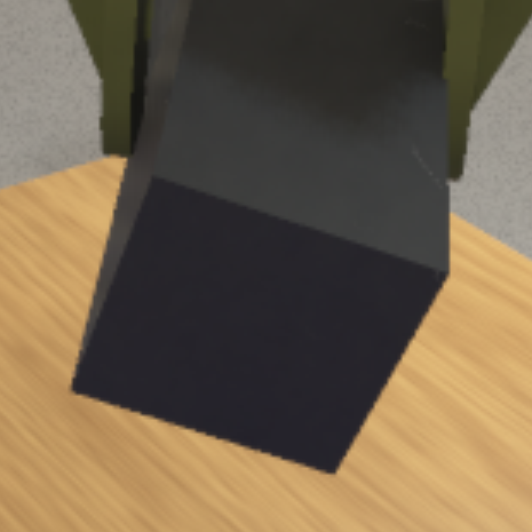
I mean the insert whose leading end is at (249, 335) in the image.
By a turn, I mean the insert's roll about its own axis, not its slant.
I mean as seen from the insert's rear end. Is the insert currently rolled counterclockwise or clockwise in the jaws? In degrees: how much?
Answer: counterclockwise, 17.2 deg
